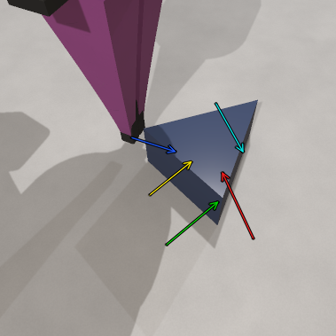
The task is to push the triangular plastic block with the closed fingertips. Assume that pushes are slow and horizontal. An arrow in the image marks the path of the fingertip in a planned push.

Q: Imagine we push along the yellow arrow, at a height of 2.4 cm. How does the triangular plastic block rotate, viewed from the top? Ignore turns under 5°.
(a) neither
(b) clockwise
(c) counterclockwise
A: a

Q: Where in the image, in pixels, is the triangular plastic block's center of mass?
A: (207, 155)

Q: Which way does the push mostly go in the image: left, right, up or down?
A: right
